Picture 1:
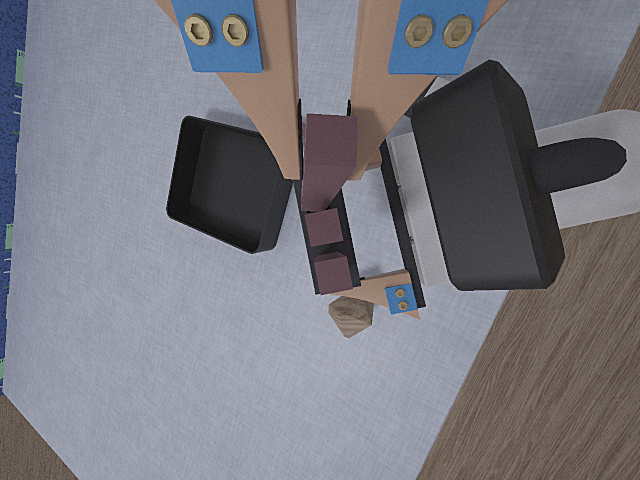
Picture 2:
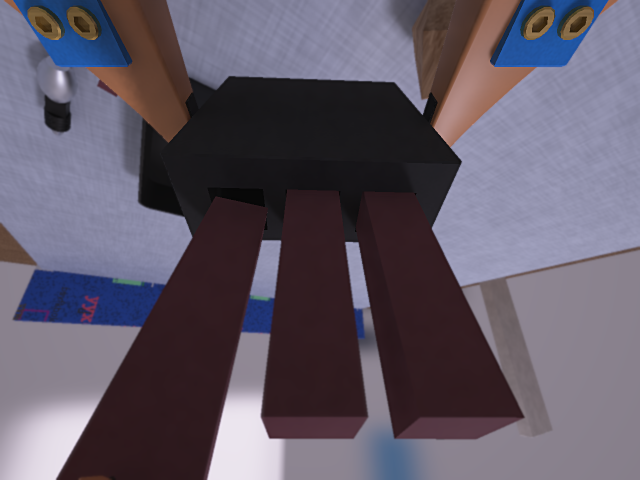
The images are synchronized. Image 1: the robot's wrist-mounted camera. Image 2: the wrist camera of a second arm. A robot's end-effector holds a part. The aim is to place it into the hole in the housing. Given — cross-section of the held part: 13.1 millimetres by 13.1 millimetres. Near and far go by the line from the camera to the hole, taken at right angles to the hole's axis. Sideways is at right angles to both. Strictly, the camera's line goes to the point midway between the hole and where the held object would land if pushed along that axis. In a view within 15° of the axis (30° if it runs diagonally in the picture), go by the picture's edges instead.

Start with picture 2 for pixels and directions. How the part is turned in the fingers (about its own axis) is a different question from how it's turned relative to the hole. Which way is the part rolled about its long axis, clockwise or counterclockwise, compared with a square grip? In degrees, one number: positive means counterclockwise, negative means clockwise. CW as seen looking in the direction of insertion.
0
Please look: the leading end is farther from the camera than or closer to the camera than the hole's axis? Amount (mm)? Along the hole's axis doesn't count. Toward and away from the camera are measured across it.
Farther, 2 mm
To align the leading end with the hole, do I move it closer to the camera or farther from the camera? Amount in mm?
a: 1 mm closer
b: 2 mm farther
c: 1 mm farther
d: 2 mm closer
d
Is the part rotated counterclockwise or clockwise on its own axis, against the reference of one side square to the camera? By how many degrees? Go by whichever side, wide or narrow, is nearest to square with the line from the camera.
Counterclockwise, 10°
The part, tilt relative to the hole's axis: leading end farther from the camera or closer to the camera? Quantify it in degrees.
Farther, 5°
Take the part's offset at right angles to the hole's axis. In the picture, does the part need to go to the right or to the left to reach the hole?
It needs to go to the left.
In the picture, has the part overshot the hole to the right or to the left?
It has overshot to the right.
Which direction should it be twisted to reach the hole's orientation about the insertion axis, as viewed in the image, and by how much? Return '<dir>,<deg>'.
counterclockwise,13
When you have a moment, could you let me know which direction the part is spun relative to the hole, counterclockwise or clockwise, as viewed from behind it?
Clockwise
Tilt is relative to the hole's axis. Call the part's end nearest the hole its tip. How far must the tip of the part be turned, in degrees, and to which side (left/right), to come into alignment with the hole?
2 degrees, left
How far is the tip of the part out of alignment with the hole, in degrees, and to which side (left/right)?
2 degrees, right
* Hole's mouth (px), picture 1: (316, 199)
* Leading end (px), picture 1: (312, 199)
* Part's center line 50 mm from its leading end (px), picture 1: (320, 176)
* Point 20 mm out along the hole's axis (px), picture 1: (315, 193)
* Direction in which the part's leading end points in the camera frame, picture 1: [-0.06, 0.03, 1.00]
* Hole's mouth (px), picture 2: (239, 210)
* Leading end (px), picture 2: (239, 222)
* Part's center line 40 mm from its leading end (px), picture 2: (184, 375)
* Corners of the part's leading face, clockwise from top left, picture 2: (215, 196), (268, 207), (261, 245), (213, 236)
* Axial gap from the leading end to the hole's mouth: 3 mm
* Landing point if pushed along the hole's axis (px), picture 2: (241, 216)
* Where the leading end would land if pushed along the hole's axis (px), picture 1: (313, 200)
